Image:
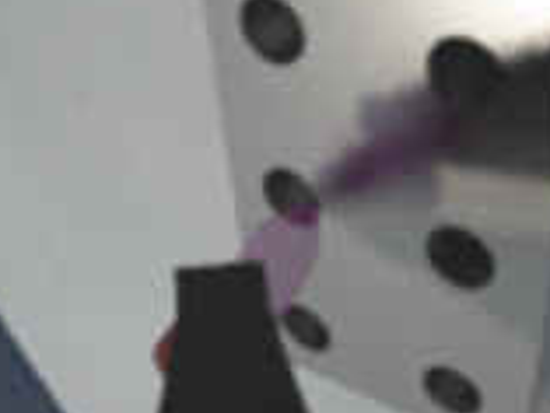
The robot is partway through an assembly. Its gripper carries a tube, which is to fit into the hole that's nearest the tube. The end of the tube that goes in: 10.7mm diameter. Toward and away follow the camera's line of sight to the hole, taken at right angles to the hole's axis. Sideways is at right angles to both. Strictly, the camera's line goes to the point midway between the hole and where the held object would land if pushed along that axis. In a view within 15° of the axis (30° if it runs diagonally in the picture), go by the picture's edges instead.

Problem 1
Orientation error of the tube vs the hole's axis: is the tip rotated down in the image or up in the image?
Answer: Up
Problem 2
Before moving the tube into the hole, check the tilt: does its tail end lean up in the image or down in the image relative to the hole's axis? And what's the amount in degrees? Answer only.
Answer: Down, 8 degrees
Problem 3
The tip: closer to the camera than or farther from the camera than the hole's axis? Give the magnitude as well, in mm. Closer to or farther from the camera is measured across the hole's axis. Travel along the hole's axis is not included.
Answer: Closer, 4.1 mm
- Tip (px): (311, 209)
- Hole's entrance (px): (290, 197)
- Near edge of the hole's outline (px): (307, 181)
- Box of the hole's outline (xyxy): [261, 166, 321, 227]
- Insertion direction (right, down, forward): [0.59, -0.53, 0.60]
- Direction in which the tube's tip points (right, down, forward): [0.46, -0.59, 0.67]
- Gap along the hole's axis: 1.9 mm
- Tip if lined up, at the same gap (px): (284, 204)
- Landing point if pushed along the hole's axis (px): (318, 203)
